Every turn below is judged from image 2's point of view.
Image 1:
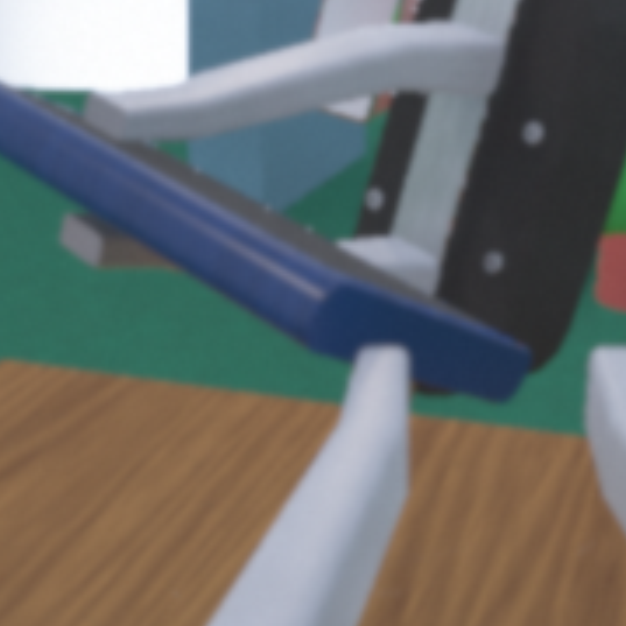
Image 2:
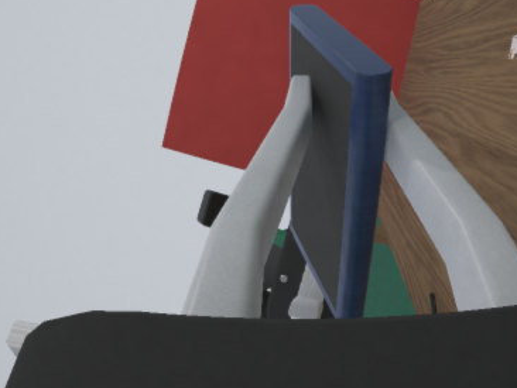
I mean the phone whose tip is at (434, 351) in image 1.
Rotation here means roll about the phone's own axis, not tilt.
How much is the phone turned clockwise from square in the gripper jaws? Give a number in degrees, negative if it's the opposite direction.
-19
